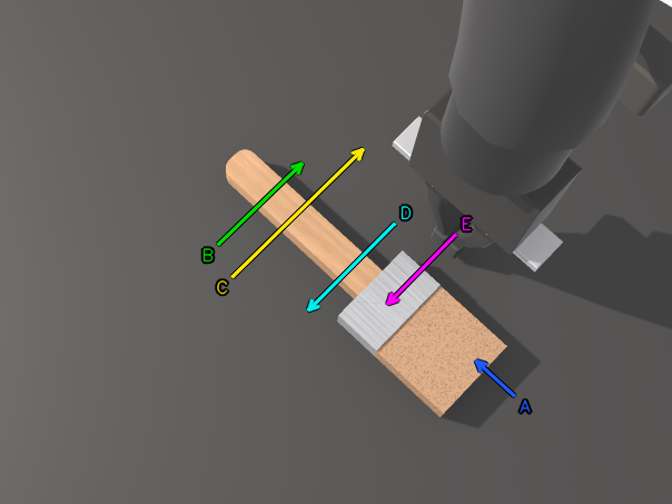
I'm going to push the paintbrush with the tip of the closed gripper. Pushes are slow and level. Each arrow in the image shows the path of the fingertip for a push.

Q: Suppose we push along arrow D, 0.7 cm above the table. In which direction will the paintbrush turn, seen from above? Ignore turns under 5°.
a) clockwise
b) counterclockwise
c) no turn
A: b
